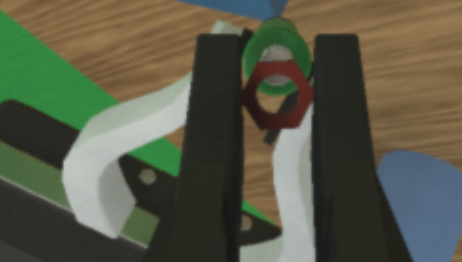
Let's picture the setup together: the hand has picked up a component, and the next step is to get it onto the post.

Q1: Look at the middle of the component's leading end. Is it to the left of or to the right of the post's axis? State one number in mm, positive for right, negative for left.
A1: 0
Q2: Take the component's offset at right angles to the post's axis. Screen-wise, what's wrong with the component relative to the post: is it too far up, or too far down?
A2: It's too far down on the screen.
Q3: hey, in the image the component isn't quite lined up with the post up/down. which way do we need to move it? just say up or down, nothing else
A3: up
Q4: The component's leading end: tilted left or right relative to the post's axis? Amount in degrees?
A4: 0.0°
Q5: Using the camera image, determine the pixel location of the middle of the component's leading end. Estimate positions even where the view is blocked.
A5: (277, 92)
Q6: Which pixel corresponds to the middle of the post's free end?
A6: (276, 67)
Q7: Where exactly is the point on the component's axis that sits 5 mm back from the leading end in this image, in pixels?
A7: (277, 96)
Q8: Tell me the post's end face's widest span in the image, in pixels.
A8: 37 px
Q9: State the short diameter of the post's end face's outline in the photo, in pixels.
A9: 36 px
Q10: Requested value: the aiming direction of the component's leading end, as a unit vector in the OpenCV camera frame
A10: [0.00, -0.12, 0.99]
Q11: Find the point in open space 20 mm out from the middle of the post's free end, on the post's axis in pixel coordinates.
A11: (276, 77)
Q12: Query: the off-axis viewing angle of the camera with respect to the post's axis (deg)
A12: 4.0°
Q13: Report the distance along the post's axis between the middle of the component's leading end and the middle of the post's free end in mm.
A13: Hard to tell when looking along the axis: about 0 to 11 mm. A side view would settle it.
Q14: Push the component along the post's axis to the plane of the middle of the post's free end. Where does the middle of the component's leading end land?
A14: (277, 88)
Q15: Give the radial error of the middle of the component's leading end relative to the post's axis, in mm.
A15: 3 mm
